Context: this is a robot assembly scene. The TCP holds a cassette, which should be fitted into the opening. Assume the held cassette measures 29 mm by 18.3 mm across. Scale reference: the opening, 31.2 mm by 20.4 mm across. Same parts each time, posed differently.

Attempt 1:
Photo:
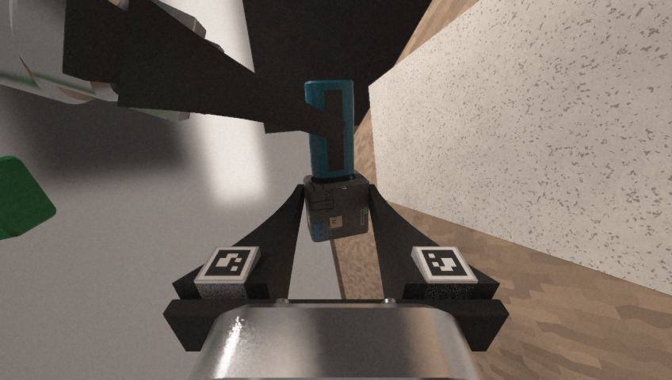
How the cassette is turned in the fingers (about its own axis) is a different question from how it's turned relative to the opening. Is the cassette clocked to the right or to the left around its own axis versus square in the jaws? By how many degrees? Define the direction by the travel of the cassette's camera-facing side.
0.0°

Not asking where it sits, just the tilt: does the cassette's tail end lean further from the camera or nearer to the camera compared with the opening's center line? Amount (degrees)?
0.0°

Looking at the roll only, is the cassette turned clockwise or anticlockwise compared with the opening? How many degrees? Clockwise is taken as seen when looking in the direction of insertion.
0.0°

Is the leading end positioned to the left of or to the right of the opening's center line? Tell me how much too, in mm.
0 mm
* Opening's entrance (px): [333, 177]
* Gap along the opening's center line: 3 mm

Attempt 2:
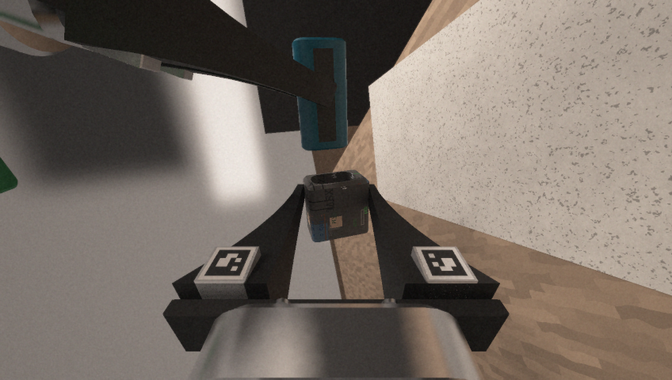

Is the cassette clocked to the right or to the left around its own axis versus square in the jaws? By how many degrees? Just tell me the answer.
0.0°

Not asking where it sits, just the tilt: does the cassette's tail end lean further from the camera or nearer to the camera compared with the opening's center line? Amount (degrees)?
0.0°

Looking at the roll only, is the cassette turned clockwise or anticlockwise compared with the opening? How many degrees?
Anticlockwise, 0.3°

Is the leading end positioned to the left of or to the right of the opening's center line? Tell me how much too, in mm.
Left, 5 mm
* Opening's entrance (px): [333, 177]
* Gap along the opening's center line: 22 mm

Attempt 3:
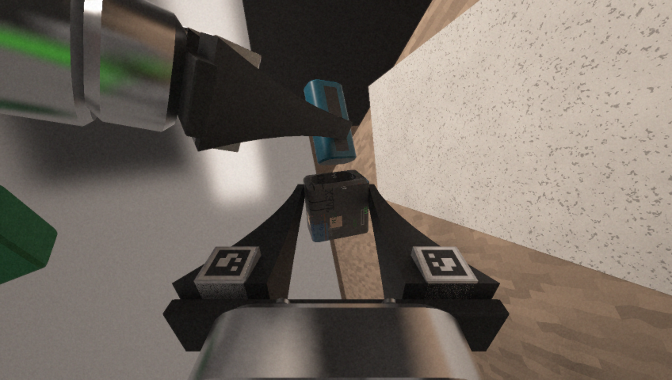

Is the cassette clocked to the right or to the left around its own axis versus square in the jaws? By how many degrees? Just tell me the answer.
Left, 5.6°

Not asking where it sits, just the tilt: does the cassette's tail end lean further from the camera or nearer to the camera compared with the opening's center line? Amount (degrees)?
Further, 28.2°

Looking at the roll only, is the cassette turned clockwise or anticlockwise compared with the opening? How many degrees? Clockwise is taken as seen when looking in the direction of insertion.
Anticlockwise, 18.6°

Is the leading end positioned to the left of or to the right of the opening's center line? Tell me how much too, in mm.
Right, 4 mm
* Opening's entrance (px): [333, 177]
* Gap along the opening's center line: 8 mm

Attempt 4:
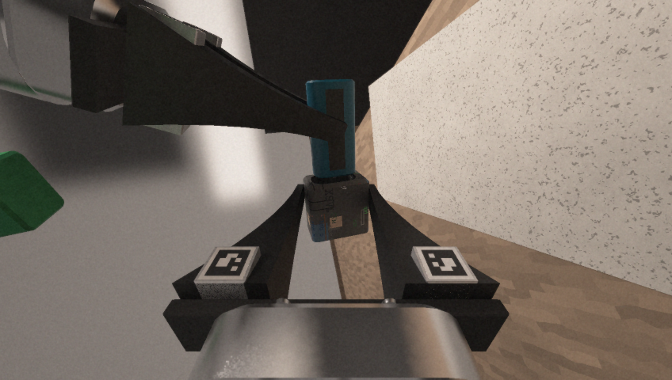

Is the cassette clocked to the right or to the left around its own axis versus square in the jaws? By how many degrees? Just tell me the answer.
0.0°

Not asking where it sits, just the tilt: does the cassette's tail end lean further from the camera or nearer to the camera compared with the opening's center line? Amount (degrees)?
Further, 0.1°

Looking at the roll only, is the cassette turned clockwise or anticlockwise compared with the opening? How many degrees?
0.0°

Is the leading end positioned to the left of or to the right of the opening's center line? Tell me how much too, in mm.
Right, 1 mm
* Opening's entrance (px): [333, 177]
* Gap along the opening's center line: 3 mm

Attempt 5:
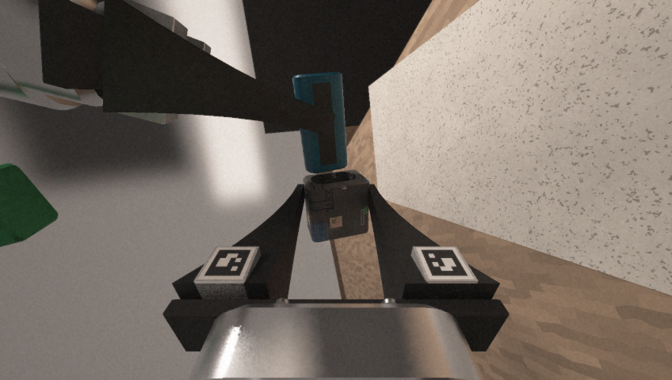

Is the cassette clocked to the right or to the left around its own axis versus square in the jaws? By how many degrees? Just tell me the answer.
0.0°

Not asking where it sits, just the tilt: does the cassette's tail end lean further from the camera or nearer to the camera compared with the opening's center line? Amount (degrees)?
Nearer, 2.2°

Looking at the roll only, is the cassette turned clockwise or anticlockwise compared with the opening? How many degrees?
0.0°

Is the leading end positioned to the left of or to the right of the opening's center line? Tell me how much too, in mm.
Left, 4 mm
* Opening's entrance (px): [333, 177]
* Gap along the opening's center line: 7 mm

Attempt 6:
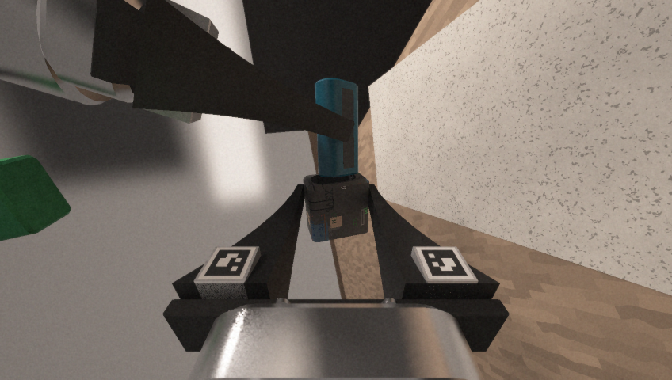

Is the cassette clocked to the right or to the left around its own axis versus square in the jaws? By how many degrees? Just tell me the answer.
Right, 30.2°

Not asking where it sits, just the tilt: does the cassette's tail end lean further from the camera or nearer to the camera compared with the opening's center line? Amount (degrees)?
Further, 11.8°

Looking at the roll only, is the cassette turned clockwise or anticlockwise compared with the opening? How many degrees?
Anticlockwise, 30.6°

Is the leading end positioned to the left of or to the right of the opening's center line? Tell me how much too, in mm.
Right, 4 mm
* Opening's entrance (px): [333, 177]
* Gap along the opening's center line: 3 mm

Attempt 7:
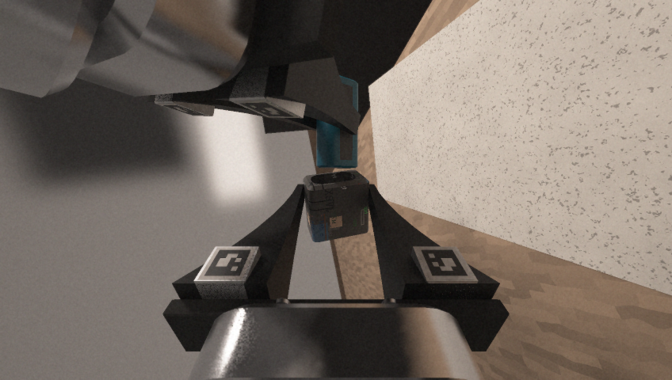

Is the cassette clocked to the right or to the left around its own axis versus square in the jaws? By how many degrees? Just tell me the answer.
Left, 19.5°

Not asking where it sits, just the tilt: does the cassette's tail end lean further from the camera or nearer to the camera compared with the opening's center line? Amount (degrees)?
Further, 18.5°

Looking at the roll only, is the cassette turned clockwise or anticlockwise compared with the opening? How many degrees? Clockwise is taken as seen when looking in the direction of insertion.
Anticlockwise, 22.9°

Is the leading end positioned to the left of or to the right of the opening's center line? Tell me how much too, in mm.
Right, 3 mm
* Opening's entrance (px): [333, 177]
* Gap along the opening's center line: 6 mm
